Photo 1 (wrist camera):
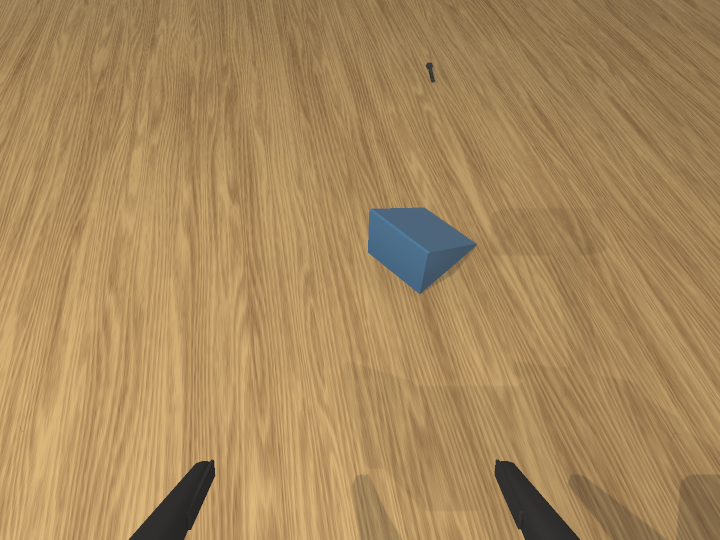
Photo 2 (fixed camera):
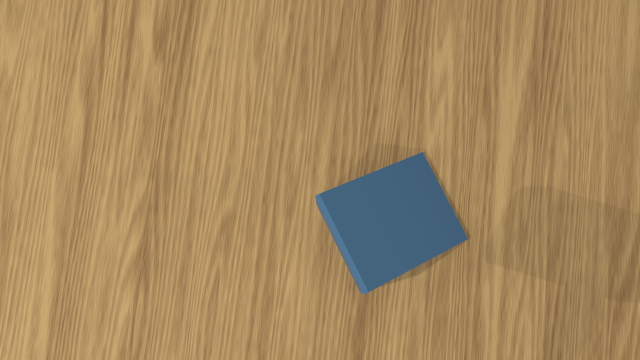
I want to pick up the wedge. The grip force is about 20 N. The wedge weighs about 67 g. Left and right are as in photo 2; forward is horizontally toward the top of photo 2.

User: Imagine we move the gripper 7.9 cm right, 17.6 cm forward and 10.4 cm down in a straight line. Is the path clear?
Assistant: No
